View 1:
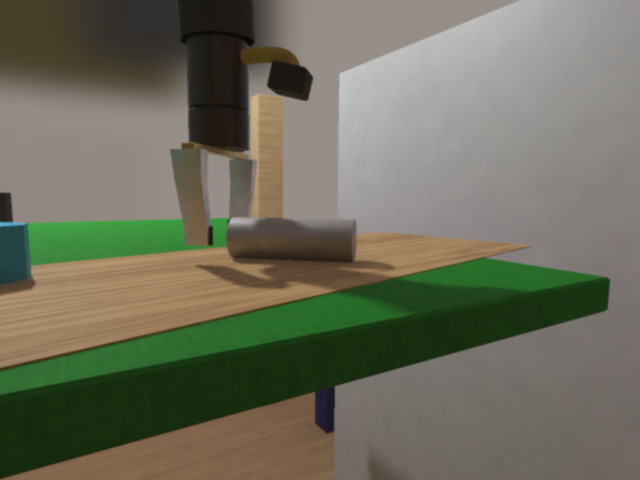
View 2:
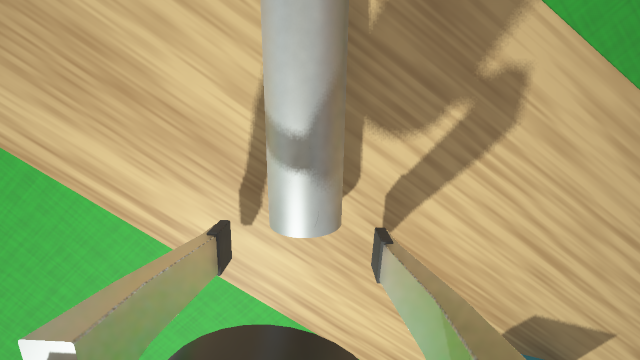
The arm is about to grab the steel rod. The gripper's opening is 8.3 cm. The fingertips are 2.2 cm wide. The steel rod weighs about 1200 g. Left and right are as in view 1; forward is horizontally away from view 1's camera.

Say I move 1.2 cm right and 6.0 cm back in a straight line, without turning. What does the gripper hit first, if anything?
The steel rod
